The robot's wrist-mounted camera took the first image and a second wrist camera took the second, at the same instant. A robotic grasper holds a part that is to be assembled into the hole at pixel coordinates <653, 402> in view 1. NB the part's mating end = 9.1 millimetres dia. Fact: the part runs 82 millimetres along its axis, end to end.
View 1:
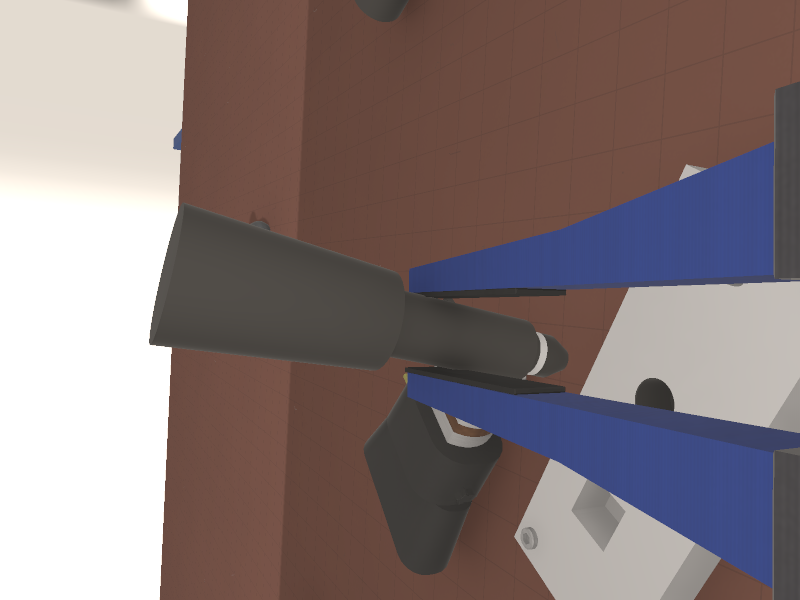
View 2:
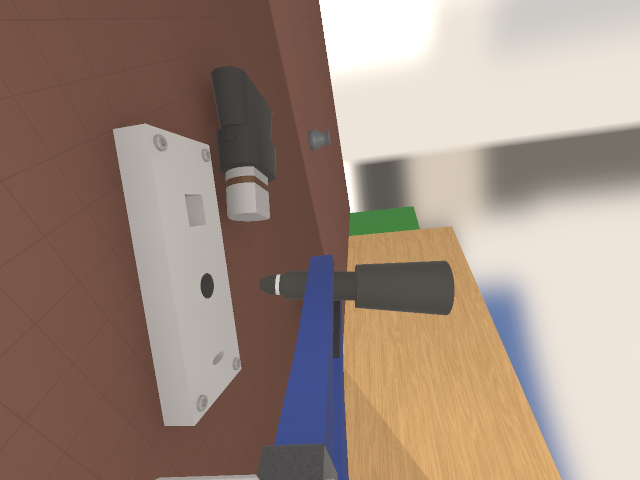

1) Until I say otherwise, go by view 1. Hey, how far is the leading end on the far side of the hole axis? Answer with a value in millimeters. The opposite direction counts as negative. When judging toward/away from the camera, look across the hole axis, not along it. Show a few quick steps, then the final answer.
View 1: leading end at (561, 359), hole at (653, 402)
View 2: leading end at (260, 284), hole at (207, 285)
Let g be the gap along the axis, d the offset away from view 1's camera, and s the offset downward in view 1
s ≈ -9.7 mm
In view 1 it looks 17.7 mm out along the axis: 0.67 g + 0.74 d + 0.03 s = 17.7
In view 2 it looks 1.1 mm across the axis (down is positive): -0.76 d - 0.65 s = 1.1
Solving: g = 19.3 mm, d = 6.8 mm
Answer: 6.8

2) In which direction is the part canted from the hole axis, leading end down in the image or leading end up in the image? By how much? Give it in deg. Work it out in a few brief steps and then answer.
Leading end at (561, 359)
50 mm back along its center line: (345, 312)
If it were straight, that would be at (345, 360)
The difference has a component of 48.3 px up in the image
At about 5.47 px/mm, that's 48.3 / 5.47 = 8.8 mm
Its tail end leans asin(8.8 / 50) = 10° that way, so its leading end points down in the image
Answer: Down, 10 degrees

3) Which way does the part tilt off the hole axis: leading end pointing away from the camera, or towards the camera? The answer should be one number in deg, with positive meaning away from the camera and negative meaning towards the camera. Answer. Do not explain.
-2

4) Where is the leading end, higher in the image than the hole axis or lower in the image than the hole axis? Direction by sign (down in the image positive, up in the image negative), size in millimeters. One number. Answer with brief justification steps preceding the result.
Leading end at (561, 359), hole at (653, 402)
Gap along the axis ≈ 19.2 mm
Pushed straight in, it lands at (626, 359)
Its miss has a component of 44.1 px up in the image
Scale that way ≈ 4.53 px/mm
Offset = 44.1 / 4.53 = 9.7 mm
Answer: -9.7
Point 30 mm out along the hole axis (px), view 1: (544, 407)
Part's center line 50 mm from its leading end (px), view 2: (372, 286)
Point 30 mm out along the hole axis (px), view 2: (274, 280)
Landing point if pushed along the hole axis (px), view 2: (221, 287)

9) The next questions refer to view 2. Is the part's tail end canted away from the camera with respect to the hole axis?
Yes

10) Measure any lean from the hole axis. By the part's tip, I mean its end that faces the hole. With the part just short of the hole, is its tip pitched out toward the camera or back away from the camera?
Out toward the camera
